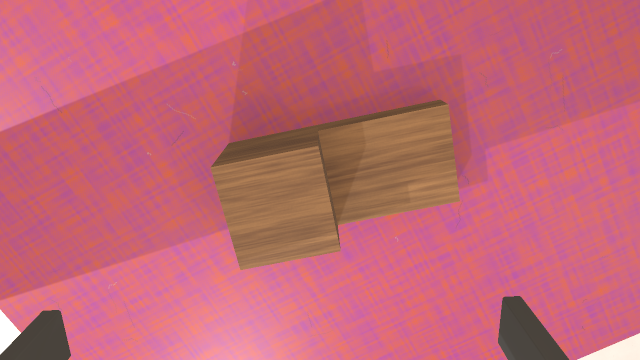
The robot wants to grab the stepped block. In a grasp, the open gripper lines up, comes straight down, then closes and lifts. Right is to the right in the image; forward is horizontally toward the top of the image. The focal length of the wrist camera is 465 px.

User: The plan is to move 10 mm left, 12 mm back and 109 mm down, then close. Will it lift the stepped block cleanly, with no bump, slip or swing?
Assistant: Yes
